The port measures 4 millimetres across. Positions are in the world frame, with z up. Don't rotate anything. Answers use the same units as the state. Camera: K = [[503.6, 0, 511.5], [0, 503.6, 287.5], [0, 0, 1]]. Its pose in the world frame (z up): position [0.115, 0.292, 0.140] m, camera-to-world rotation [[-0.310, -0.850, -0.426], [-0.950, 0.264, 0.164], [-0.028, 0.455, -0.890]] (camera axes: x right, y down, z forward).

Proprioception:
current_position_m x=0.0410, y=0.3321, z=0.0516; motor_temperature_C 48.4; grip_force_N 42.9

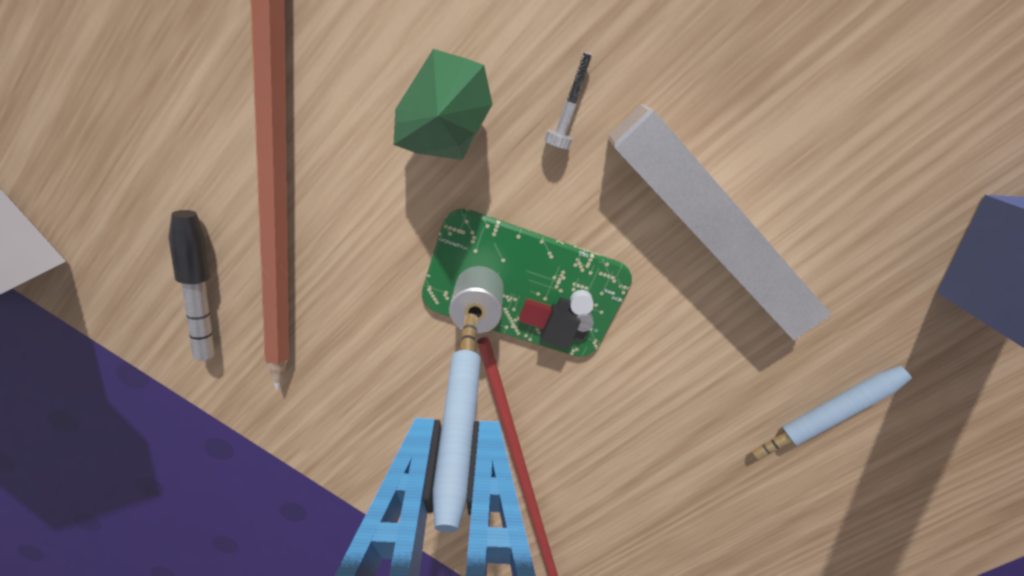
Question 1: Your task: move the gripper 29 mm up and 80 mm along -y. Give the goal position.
x=0.0410, y=0.2521, z=0.0806

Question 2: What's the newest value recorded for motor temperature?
48.4 C

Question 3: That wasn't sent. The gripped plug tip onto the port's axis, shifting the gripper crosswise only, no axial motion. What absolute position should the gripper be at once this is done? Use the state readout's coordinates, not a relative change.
x=0.0406, y=0.3313, z=0.0516
